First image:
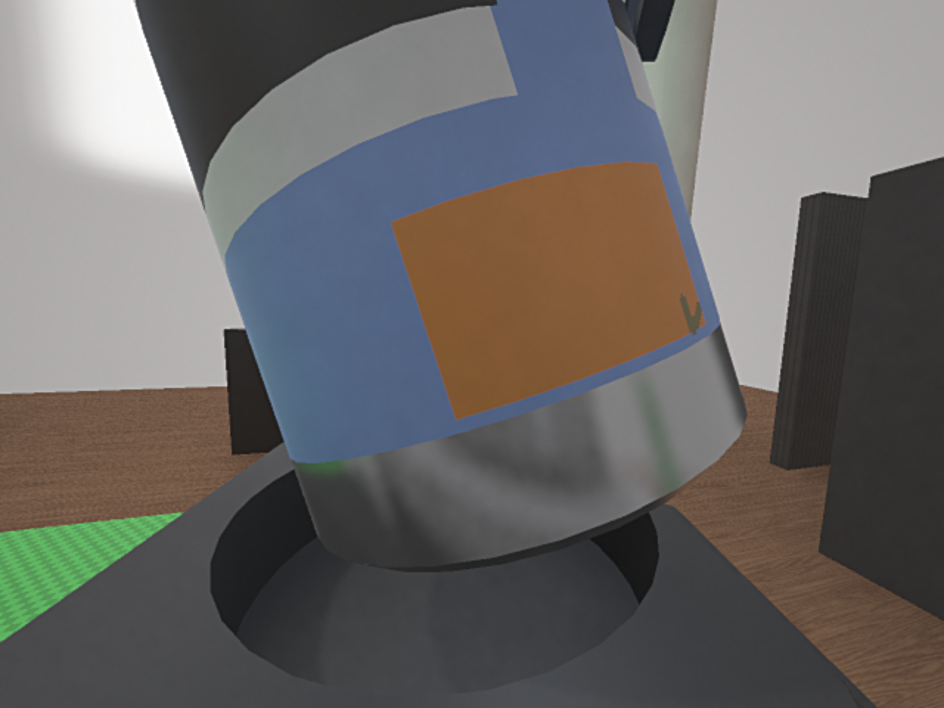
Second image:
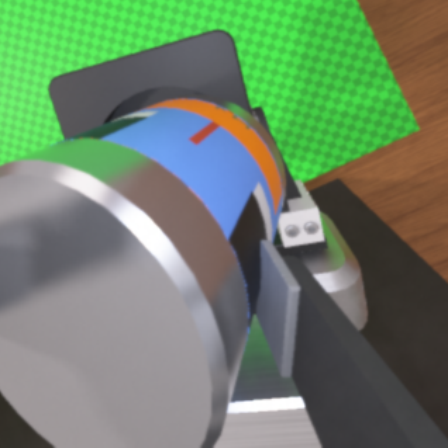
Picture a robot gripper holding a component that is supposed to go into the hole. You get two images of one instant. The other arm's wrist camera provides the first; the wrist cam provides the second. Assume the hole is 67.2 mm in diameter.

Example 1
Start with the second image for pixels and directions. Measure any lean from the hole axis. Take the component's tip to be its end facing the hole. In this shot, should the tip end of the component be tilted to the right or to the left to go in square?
It should be tilted to the left.

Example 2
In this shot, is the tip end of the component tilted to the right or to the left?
It's tilted to the right.

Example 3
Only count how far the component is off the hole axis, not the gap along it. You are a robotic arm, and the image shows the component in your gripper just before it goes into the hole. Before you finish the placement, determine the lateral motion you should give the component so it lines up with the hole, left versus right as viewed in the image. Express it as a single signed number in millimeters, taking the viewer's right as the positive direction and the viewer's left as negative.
-13 mm

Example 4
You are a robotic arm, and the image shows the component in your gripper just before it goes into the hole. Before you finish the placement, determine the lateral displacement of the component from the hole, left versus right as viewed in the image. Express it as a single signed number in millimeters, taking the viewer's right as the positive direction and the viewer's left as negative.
+13 mm

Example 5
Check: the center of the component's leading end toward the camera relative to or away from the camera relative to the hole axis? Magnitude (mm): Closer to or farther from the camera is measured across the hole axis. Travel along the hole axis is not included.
2 mm toward

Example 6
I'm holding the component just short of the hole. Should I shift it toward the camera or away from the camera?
I should shift it away from the camera.

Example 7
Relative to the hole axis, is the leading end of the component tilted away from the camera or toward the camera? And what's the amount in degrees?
2° toward

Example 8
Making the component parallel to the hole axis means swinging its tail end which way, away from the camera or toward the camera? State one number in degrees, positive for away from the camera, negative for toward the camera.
-2
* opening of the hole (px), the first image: [444, 494]
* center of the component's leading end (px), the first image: [518, 446]
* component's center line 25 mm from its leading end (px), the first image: [471, 303]
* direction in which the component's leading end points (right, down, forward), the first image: [0.31, 0.95, 0.03]
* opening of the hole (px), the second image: [170, 164]
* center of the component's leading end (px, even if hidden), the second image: [200, 172]
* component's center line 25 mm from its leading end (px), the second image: [175, 199]
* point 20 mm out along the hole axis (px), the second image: [165, 184]
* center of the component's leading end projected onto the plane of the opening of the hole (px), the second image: [200, 164]
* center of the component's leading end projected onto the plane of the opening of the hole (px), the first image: [517, 501]

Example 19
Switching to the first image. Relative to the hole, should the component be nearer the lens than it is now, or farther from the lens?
Farther
